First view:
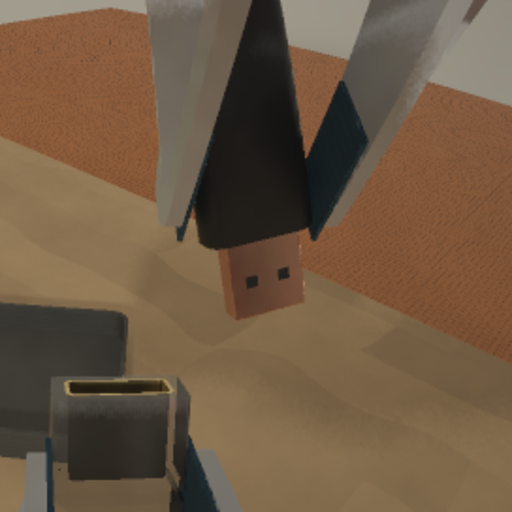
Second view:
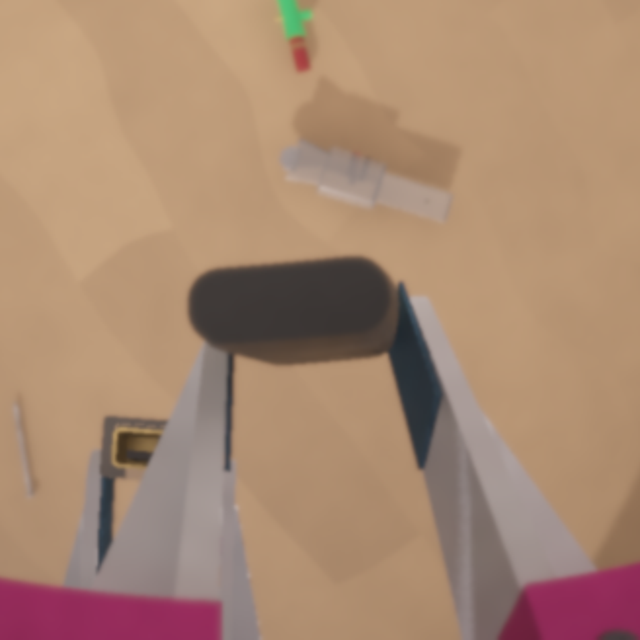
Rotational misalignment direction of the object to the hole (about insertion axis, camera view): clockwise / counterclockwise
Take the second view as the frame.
counterclockwise
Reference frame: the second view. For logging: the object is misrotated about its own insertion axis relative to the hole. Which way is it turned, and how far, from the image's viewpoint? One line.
counterclockwise 4 degrees
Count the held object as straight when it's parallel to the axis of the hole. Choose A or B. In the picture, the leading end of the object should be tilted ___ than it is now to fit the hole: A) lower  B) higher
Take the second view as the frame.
A
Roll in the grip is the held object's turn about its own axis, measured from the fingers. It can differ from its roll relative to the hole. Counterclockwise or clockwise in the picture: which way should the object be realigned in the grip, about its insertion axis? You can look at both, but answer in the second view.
clockwise
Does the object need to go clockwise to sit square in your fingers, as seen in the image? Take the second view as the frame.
Yes
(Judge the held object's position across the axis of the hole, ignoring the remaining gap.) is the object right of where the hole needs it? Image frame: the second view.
yes
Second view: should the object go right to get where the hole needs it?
no
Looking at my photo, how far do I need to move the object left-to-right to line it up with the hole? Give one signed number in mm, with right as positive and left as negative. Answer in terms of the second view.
-25.6 mm
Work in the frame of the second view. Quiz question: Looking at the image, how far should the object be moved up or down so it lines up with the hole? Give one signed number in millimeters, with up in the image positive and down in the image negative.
-16.2 mm
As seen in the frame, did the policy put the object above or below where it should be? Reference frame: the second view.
Above
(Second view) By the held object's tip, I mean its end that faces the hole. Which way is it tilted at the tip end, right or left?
right
